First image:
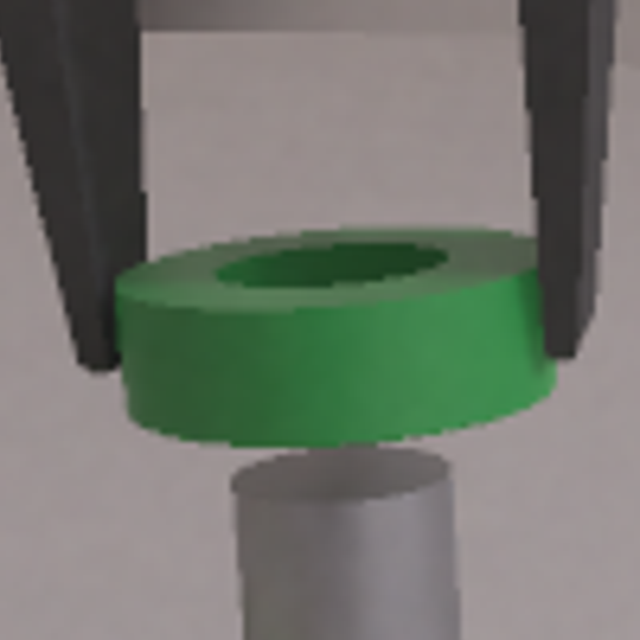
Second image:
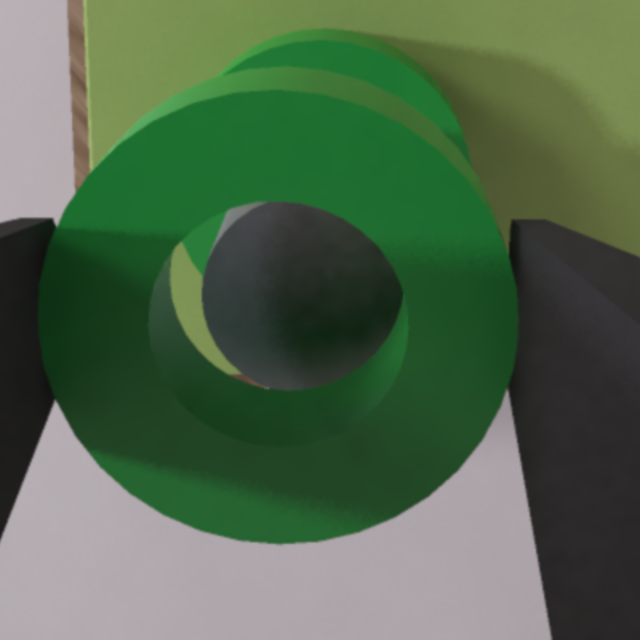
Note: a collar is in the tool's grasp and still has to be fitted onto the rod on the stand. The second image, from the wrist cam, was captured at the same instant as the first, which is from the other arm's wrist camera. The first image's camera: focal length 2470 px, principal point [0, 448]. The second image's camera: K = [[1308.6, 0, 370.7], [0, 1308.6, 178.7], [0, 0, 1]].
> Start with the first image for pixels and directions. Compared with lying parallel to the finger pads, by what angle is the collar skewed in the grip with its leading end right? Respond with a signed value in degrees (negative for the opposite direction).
0

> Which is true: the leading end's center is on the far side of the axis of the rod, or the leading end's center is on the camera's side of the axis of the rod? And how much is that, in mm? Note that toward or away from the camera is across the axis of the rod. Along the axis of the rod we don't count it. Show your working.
The first image: leading end at [339, 394], rod at [340, 473]
The second image: leading end at [287, 280], rod at [307, 297]
Let g be the gap along the axis, d the offset away from the first image's camera, and s the offset to the right in the first image
s ≈ 0.4 mm
In the first image it looks 7.4 mm out along the axis: 0.97 g + 0.26 d = 7.4
In the second image it looks -1.3 mm out along the axis: 0.33 g + 0.89 d + 0.32 s = -1.3
Solving: g = 8.9 mm, d = -4.9 mm
So: Camera's side, 4.9 mm
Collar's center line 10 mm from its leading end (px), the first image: [331, 289]
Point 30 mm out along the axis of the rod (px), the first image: [318, 163]
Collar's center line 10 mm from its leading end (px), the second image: [280, 317]
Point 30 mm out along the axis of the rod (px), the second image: [289, 422]
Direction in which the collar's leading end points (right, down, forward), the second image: [0.00, -0.24, 0.97]
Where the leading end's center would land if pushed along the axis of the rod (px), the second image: [292, 252]
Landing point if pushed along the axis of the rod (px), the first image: [345, 486]

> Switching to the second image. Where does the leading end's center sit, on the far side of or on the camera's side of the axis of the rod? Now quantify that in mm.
Camera's side, 4.4 mm

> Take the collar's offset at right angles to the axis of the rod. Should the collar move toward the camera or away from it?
away
